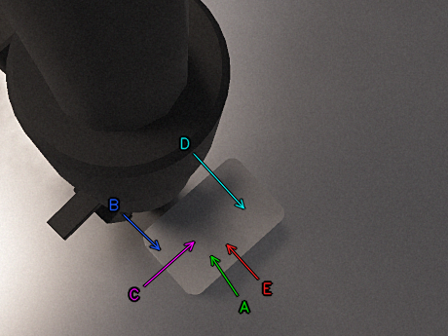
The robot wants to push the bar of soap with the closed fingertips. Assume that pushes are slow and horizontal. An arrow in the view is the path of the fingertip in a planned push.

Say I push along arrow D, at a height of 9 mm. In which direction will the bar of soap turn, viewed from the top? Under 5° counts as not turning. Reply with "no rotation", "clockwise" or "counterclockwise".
clockwise
